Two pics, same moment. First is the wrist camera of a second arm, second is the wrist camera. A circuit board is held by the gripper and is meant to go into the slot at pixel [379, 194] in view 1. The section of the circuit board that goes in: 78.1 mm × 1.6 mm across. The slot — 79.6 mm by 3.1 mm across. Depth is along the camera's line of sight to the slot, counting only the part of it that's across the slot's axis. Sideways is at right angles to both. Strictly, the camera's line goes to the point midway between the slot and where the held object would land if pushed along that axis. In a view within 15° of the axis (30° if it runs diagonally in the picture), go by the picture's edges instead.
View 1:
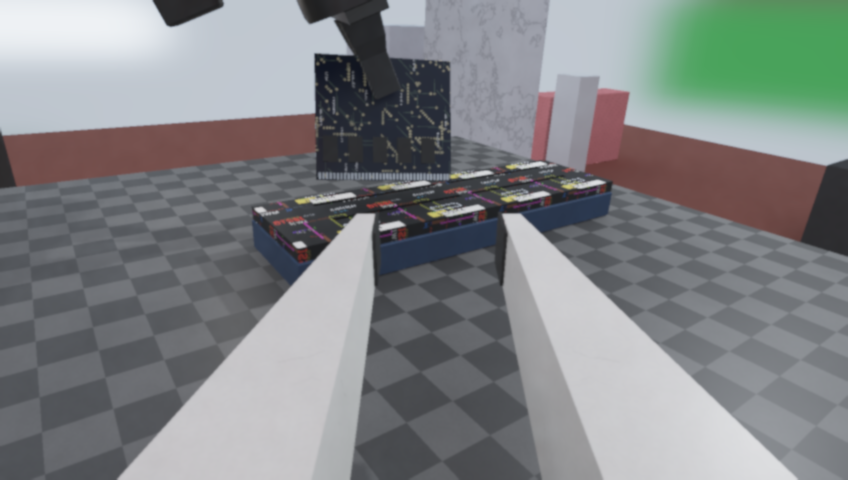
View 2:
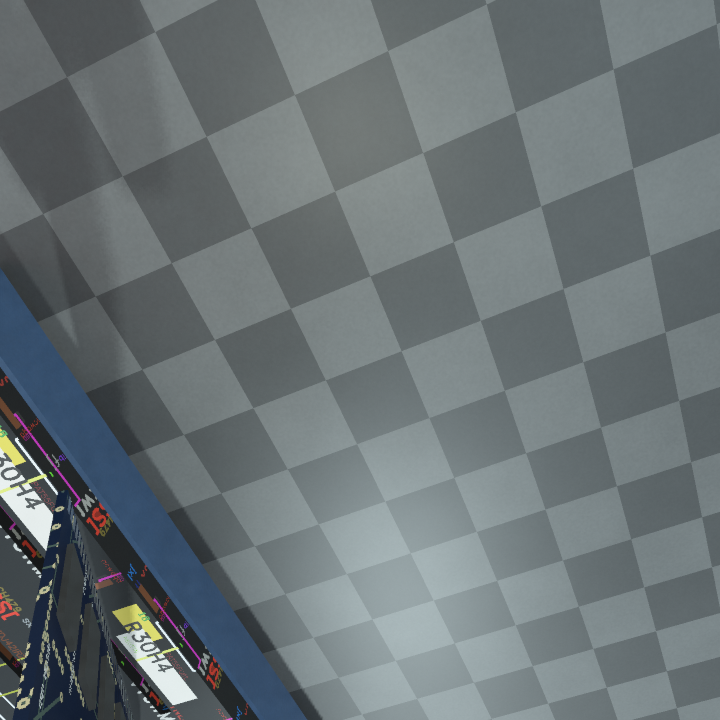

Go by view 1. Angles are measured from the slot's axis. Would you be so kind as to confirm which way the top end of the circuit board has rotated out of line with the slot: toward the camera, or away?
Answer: Away
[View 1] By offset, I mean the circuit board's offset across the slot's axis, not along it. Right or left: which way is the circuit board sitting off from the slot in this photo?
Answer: right
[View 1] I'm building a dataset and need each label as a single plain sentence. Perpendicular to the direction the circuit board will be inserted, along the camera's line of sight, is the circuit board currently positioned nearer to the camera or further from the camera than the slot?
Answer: It is positioned further from the camera.
